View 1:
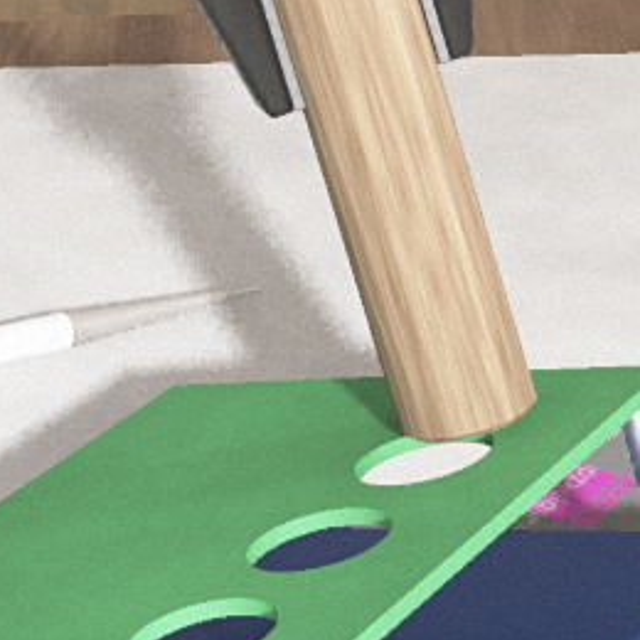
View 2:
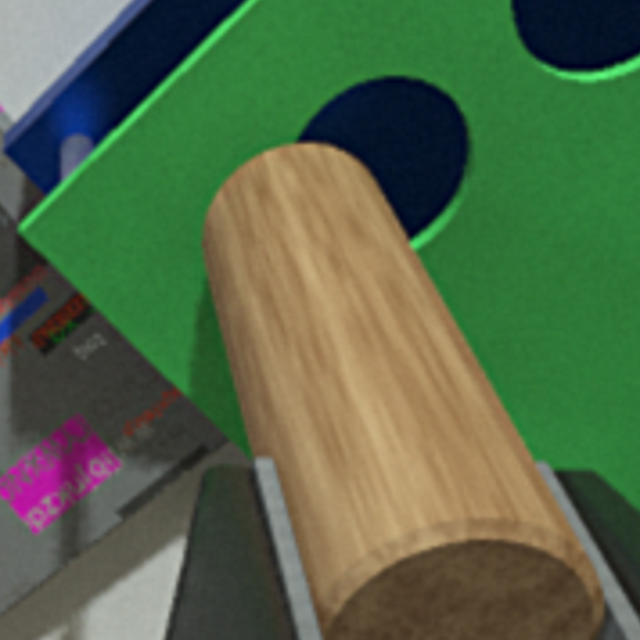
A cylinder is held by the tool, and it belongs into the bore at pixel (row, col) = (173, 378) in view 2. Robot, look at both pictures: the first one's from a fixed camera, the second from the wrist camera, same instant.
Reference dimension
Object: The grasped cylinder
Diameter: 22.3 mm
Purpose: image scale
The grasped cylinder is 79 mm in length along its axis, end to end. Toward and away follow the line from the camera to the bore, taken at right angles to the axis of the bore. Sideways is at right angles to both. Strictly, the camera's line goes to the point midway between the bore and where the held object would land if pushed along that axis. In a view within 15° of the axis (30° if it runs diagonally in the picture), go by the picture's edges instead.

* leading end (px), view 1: x=469, y=418
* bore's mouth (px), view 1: x=423, y=455
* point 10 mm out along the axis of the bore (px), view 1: x=406, y=398
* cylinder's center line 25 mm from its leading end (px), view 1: x=426, y=275
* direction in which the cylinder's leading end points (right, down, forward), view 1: [0.31, 0.94, 0.13]
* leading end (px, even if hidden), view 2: x=290, y=231
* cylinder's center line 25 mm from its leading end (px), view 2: x=327, y=322
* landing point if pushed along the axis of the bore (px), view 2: x=289, y=227
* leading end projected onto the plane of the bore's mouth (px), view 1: x=472, y=426
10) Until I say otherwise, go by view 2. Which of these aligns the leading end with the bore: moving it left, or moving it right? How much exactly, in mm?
12.0 mm right
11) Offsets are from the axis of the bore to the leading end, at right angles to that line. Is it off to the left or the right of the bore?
left
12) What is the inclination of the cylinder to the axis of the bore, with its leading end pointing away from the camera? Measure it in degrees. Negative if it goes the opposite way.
-1
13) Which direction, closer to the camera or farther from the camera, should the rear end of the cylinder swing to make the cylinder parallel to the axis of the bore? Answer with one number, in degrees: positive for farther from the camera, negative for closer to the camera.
-1
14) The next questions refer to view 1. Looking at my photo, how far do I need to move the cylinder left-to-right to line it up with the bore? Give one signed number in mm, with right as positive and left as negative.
-8.7 mm
